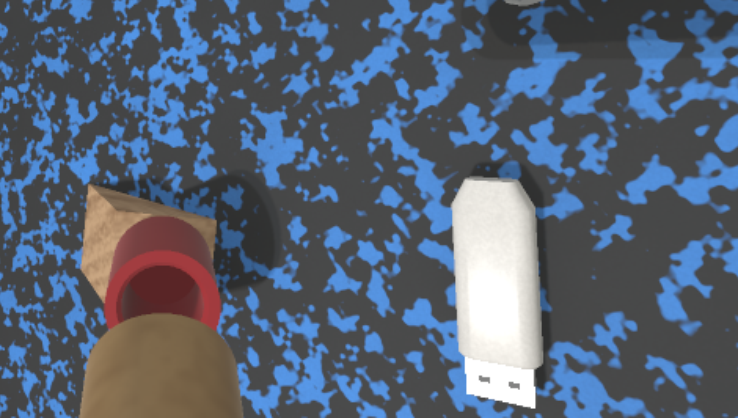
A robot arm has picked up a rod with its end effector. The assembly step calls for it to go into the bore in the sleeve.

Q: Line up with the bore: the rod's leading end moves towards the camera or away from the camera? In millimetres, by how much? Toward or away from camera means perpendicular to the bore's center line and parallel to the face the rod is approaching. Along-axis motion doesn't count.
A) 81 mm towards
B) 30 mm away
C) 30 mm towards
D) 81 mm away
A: B

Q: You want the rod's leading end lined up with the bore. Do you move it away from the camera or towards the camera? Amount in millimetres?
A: away, 30 mm

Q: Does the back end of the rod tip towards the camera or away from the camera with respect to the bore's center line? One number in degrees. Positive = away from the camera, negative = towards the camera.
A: 16.1

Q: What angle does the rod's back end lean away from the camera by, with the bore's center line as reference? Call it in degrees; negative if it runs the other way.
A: 16.1

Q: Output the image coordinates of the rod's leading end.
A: (161, 375)

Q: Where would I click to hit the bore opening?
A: (162, 307)

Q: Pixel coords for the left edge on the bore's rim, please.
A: (121, 308)

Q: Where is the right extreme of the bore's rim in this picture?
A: (204, 307)

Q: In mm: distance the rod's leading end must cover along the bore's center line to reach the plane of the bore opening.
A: 91 mm

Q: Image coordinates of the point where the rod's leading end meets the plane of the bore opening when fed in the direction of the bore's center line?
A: (160, 190)
